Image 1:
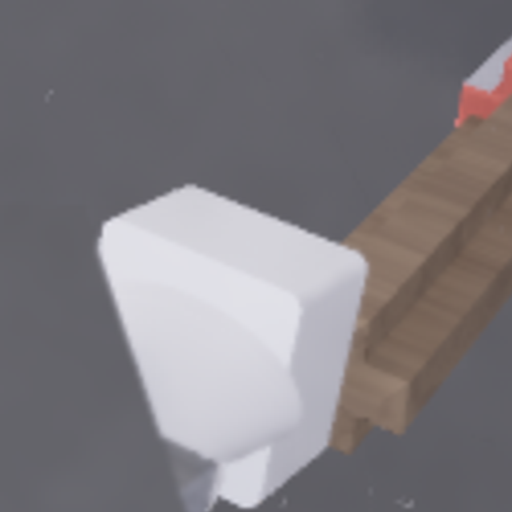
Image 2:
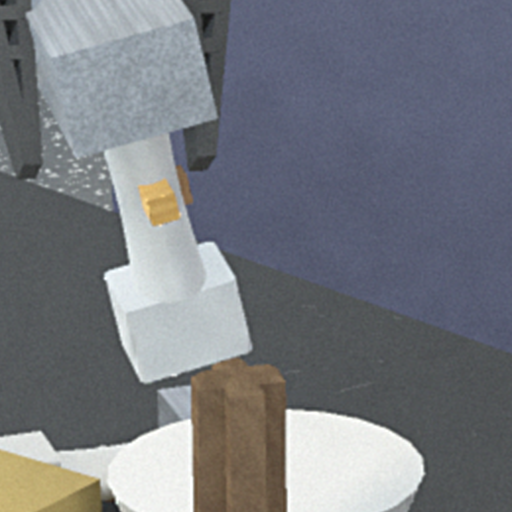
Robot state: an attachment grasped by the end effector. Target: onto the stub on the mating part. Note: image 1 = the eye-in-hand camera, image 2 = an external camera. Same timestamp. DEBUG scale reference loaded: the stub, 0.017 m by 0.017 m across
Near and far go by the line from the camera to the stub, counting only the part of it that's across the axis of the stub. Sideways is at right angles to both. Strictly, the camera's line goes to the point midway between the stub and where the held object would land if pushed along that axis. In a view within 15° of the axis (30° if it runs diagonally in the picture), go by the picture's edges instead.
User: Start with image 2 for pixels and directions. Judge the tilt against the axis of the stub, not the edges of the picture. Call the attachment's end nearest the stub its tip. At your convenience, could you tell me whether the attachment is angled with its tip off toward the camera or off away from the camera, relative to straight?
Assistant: Away
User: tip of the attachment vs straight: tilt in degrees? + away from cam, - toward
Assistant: +3.2°
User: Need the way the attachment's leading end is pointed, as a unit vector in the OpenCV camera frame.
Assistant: [0.17, 0.91, 0.37]
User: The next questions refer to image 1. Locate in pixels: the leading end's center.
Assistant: (253,316)
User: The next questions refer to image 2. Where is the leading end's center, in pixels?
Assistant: (187,347)
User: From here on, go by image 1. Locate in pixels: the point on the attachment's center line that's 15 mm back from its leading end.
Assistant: (179,360)
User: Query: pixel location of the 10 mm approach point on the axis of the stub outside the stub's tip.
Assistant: (277,436)
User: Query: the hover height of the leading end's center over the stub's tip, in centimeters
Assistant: 0.77
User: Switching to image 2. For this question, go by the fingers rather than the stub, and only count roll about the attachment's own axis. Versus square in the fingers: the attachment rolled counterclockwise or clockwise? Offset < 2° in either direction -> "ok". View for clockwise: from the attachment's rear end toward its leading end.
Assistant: ok
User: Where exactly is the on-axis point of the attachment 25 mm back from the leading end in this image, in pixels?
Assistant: (157,227)
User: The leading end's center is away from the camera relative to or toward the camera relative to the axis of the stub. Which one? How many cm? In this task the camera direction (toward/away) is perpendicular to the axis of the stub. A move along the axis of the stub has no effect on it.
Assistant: 0.73 cm toward
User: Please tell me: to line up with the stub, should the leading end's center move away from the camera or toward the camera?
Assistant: Away
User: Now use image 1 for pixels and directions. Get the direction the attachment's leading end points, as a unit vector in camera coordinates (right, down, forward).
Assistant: [0.53, -0.05, 0.85]
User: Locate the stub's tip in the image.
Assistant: (322,386)
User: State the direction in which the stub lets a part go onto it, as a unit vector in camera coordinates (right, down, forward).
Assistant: [0.55, -0.25, 0.80]
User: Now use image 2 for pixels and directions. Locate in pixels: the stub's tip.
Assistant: (238,370)
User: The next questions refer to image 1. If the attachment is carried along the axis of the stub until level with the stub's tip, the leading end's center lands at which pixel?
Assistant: (288,281)
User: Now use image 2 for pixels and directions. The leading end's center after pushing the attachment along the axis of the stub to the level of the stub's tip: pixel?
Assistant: (187,385)
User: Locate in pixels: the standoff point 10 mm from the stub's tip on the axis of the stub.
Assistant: (237,321)
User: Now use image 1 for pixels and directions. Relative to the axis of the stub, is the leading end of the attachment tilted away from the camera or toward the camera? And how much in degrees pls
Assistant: 10.2° away
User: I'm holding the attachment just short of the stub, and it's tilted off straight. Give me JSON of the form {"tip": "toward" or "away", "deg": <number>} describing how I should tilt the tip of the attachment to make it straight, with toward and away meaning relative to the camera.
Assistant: {"tip": "toward", "deg": 10.2}
